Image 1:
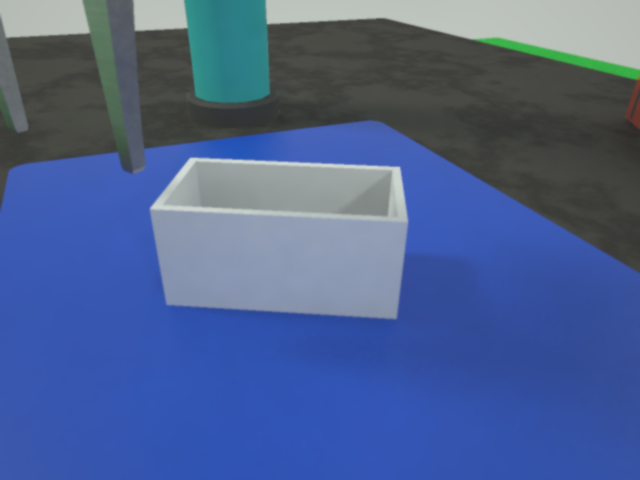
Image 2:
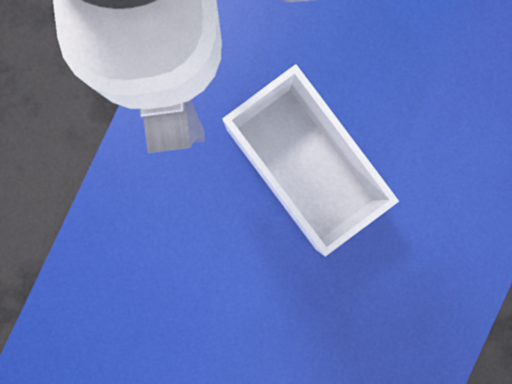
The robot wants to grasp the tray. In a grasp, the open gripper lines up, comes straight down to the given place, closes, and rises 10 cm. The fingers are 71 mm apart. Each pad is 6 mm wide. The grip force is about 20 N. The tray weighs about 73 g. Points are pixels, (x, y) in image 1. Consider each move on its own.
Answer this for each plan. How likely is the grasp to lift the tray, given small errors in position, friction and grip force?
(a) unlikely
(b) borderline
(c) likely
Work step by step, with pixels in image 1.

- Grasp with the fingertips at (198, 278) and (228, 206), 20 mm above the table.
Way in: clear.
The fingers overlap it by 31 mm from their tips.
Width at the pads: 58 mm
Once gripped, the pads press on it head-on.
Weight: about 73 g
Center of mass: (287, 241), 37 mm horizontally from the middle of where it's gripped
The pads can hold that.
Answer: c

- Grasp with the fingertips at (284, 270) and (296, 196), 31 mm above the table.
Way in: clear.
The fingers overlap it by 21 mm from their tips.
Width at the pads: 58 mm
Once gripped, the pads press on it head-on.
Weight: about 73 g
Center of mass: (287, 241), 6 mm horizontally from the middle of where it's gripped
The pads can hold that.
Answer: c

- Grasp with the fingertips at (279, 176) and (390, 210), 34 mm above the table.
Way in: a finger hits the tray at (401, 177).
Answer: a
